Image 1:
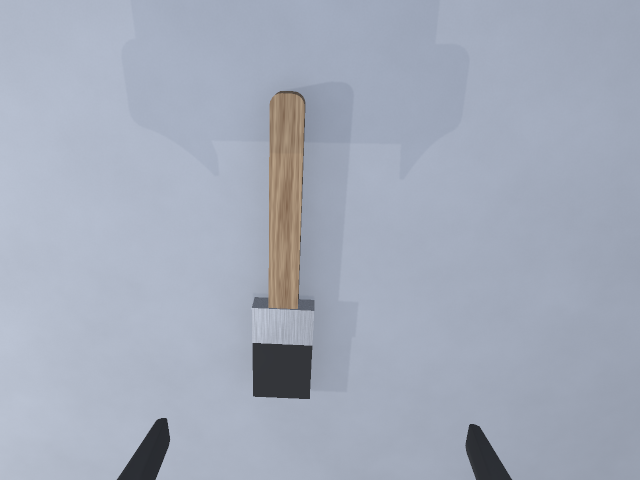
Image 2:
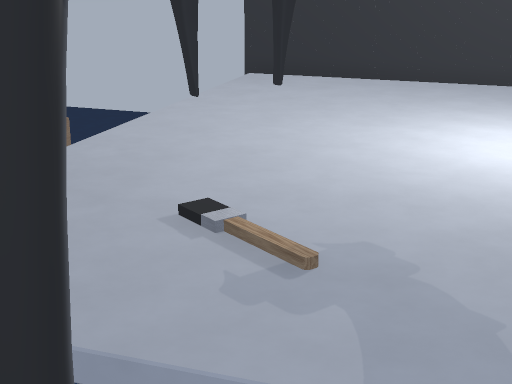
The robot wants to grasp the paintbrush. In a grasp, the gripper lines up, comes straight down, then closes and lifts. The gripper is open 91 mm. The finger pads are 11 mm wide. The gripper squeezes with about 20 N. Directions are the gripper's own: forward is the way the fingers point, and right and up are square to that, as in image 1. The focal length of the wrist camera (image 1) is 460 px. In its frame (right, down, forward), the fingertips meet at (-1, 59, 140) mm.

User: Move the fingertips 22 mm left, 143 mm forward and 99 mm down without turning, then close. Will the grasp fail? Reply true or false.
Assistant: false

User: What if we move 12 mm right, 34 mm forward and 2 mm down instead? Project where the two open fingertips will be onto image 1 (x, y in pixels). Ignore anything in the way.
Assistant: (228, 362) and (471, 367)
